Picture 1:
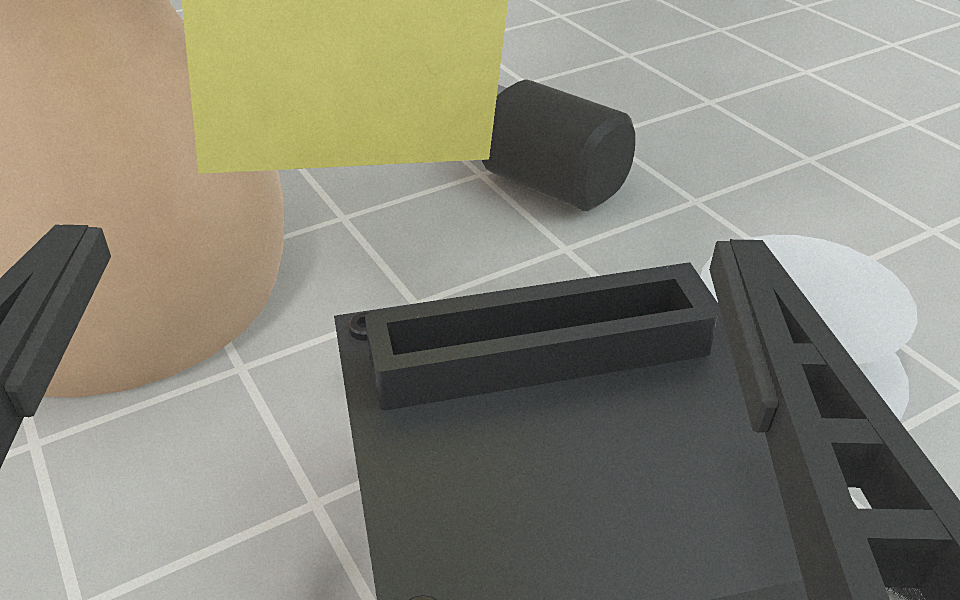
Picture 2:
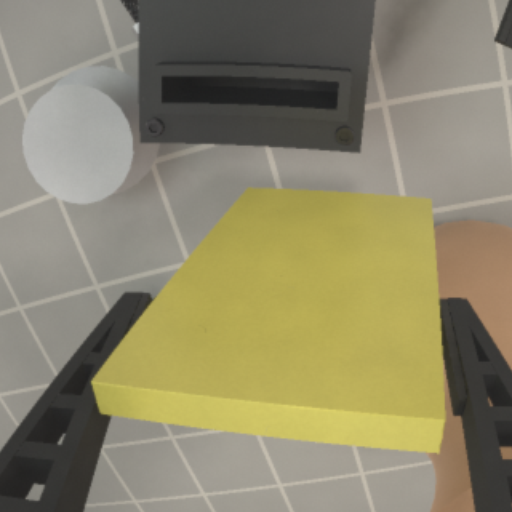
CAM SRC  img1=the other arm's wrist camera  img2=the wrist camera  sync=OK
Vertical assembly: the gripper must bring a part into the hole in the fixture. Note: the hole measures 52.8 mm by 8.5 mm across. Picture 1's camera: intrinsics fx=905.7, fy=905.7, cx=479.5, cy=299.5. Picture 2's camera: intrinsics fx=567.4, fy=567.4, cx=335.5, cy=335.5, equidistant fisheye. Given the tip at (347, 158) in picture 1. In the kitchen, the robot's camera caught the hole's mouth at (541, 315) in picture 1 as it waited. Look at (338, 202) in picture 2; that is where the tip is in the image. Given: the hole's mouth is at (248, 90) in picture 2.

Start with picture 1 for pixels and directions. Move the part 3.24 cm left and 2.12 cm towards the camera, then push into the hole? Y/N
No. That move goes the wrong way. Swing the part's tail end 7° left, pivoting on its tip. Turn it 3° clockwise, as seen from its tail end. Move the part 3.24 cm right and 2.12 cm towards the camera. Then guide it straight in.
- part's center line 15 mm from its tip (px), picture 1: (348, 78)
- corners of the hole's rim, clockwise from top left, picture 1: (386, 322), (675, 278), (693, 307), (393, 355)
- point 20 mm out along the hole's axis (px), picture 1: (544, 218)
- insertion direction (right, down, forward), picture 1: [0.01, 0.78, 0.63]
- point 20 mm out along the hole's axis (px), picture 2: (236, 102)
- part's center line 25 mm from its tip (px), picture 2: (324, 236)
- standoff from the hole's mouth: 2.04 cm
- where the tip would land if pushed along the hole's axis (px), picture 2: (338, 180)
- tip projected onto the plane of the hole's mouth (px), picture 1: (358, 252)
